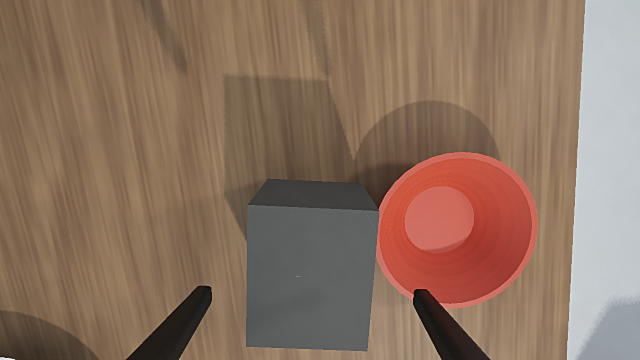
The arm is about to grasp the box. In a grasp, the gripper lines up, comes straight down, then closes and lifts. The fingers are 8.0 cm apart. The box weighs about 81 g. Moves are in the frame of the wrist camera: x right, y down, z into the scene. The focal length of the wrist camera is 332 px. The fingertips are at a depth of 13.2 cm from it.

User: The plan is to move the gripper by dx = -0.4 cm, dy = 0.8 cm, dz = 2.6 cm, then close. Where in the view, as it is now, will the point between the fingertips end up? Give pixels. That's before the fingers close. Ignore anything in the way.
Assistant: (304, 293)

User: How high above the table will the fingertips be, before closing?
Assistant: 7.6 cm

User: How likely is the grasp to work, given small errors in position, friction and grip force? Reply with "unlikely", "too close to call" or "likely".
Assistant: unlikely
